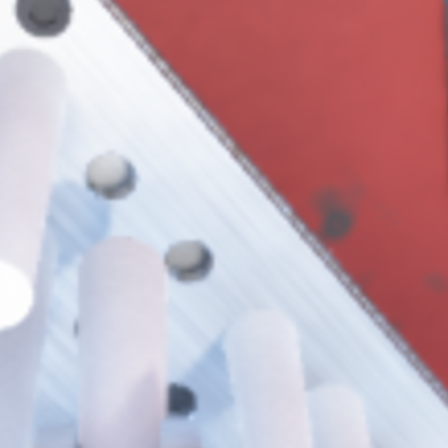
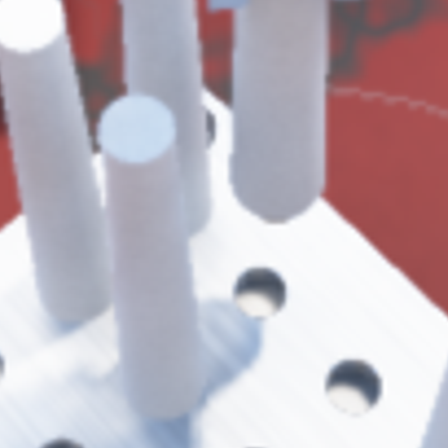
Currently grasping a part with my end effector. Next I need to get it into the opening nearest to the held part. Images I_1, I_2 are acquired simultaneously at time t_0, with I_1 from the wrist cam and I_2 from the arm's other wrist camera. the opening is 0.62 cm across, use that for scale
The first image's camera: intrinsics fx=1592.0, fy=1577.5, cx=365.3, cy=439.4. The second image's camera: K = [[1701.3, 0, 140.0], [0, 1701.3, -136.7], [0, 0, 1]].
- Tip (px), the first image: (122, 255)
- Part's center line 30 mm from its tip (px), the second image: (279, 58)
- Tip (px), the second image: (275, 202)
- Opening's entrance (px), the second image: (260, 291)
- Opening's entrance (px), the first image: (110, 177)
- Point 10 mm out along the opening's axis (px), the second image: (261, 255)
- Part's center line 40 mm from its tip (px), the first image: (122, 431)
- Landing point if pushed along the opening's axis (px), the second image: (273, 292)
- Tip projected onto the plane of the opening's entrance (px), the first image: (122, 179)
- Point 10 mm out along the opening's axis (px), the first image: (110, 207)
